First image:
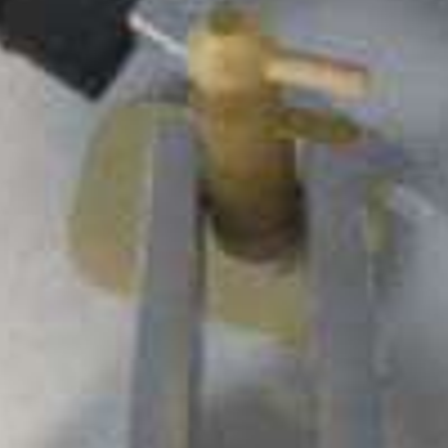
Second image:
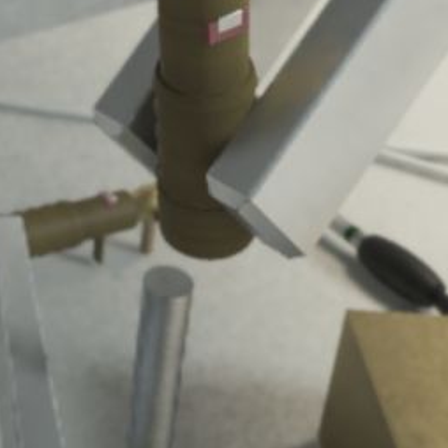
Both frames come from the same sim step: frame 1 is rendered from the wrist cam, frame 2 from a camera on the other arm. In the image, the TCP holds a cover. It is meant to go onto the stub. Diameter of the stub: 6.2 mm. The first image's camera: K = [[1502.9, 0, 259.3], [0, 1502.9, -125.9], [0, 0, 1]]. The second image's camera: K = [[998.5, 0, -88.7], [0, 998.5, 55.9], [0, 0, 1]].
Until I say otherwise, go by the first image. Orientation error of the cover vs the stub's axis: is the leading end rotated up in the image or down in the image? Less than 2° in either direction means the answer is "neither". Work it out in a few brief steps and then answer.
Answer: Leading end at (257, 219)
50 mm back along its center line: (225, 23)
If it were straight, that would be at (257, 152)
The difference has a component of 132.4 px up in the image
At about 11.03 px/mm, that's 132.4 / 11.03 = 12.0 mm
Its rear end leans asin(12.0 / 50) = 14° that way, so its leading end points down in the image
=> down
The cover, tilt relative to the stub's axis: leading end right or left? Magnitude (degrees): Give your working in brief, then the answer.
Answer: Leading end at (257, 219)
50 mm back along its center line: (225, 23)
If it were straight, that would be at (257, 152)
The difference has a component of 32.6 px left
At about 11.15 px/mm, that's 32.6 / 11.15 = 2.9 mm
Its rear end leans asin(2.9 / 50) = 3° that way, so its leading end points right
=> 3° right
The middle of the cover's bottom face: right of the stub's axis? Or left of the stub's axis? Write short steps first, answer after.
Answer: Leading end at (257, 219), stub at (284, 216)
Gap along the axis ≈ 9.9 mm
Pushed straight on, it lands at (257, 228)
Its miss has a component of 27.1 px left
Scale that way ≈ 7.96 px/mm
Offset = 27.1 / 7.96 = 3.4 mm
=> left
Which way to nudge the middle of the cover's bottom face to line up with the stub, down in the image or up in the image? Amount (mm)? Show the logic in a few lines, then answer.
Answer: Leading end at (257, 219), stub at (284, 216)
Gap along the axis ≈ 9.9 mm
Pushed straight on, it lands at (257, 228)
Its miss has a component of 12.7 px down in the image
Scale that way ≈ 8.12 px/mm
Offset = 12.7 / 8.12 = 1.6 mm
=> 1.6 mm up
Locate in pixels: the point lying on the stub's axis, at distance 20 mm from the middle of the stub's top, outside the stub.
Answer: (287, 194)
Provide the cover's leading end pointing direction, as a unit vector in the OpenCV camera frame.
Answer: [0.06, 0.55, 0.83]
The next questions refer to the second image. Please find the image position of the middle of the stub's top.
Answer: (168, 281)
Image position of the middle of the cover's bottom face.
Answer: (207, 225)
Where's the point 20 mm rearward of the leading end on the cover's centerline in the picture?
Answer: (204, 98)
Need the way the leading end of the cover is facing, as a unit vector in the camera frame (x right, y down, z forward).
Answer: [0.19, 0.78, 0.60]
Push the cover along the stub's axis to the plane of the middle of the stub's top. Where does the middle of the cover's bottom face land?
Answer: (198, 291)
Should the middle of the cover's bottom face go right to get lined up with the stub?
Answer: no
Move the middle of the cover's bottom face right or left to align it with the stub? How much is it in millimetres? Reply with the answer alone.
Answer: 3.6 mm left
